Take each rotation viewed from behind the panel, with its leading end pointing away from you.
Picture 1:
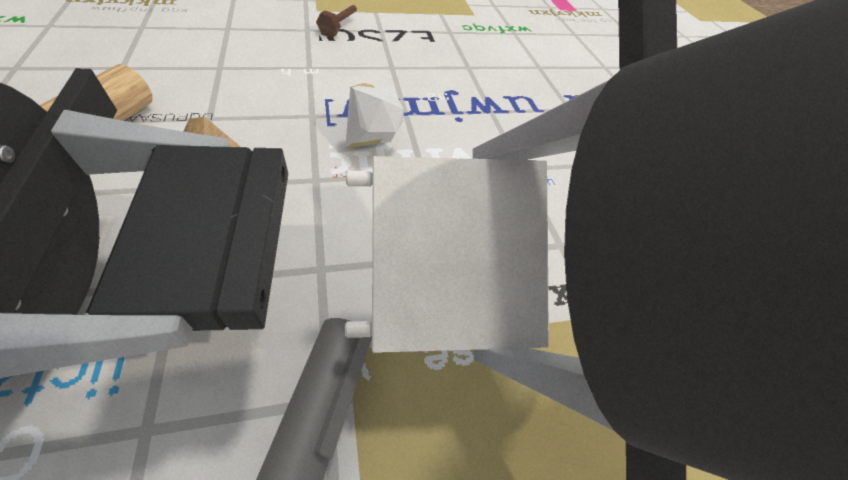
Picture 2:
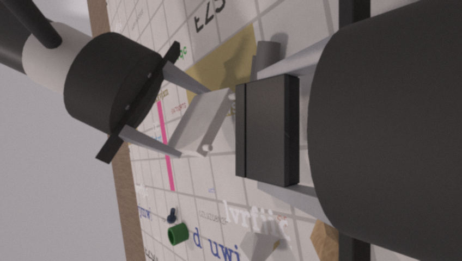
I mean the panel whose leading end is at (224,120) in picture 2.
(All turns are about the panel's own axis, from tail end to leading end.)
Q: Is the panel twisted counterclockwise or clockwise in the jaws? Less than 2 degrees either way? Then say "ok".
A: ok
